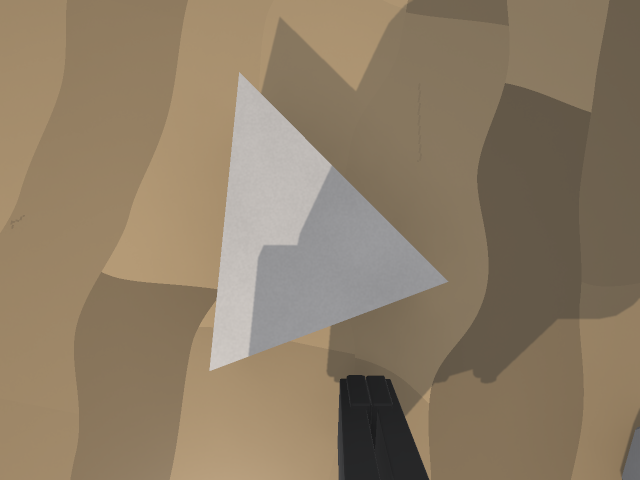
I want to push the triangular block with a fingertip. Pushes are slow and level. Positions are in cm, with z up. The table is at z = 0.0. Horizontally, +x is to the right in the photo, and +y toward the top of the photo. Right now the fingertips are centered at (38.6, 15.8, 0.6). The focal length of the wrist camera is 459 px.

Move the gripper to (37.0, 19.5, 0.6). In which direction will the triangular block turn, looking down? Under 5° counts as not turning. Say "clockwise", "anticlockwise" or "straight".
straight
